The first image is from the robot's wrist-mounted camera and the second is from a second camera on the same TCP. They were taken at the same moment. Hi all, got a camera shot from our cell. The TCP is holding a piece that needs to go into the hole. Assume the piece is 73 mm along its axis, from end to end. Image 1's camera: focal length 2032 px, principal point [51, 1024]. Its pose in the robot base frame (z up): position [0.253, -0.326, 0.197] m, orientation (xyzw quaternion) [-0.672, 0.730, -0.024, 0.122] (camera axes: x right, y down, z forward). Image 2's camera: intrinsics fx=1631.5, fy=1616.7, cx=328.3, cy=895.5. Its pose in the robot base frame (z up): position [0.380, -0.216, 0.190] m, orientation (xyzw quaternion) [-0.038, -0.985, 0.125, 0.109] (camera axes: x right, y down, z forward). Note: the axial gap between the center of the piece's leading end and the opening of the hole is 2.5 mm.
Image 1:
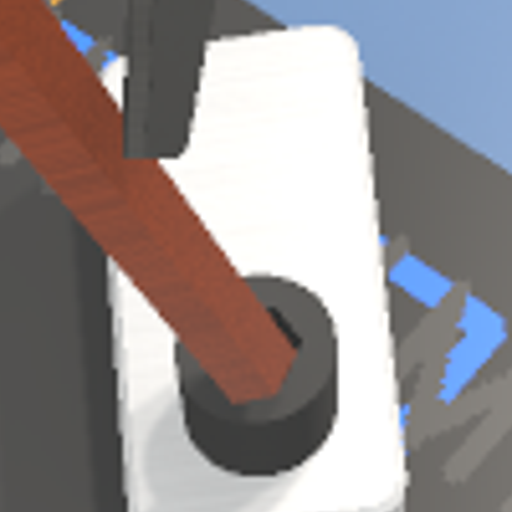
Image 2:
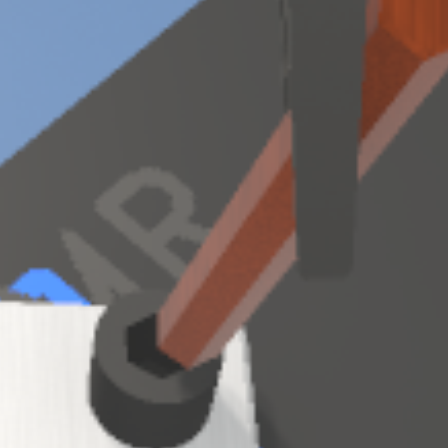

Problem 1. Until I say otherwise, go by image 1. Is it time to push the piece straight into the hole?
Not yet. Swing the piece's top 14.5° right and 6.0° away from the camera, pivoting on its tip. Twist it 3.2° counterclockwise, as seen from its top. Shift the piece 3 mm away from the camera. Then slide it straight in.

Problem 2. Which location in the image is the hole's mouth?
[255, 348]

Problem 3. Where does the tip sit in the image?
[254, 363]

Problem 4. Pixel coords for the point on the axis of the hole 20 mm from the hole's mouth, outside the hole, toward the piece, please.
[243, 223]

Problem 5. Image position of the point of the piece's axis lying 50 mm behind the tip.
[46, 96]

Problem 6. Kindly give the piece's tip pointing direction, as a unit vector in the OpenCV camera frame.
[0.38, 0.07, 0.92]

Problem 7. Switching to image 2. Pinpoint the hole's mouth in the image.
[159, 345]

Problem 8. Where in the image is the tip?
[187, 335]

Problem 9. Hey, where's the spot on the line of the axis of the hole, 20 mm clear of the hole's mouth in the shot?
[179, 237]

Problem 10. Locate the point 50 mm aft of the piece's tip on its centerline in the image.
[325, 144]

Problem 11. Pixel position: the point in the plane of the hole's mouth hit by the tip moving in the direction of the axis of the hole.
[185, 348]

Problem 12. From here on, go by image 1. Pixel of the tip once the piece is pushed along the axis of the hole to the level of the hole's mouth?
[255, 377]

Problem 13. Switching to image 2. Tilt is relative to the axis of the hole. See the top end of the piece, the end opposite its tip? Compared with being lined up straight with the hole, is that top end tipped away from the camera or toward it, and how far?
Toward the camera, 12.8 degrees.
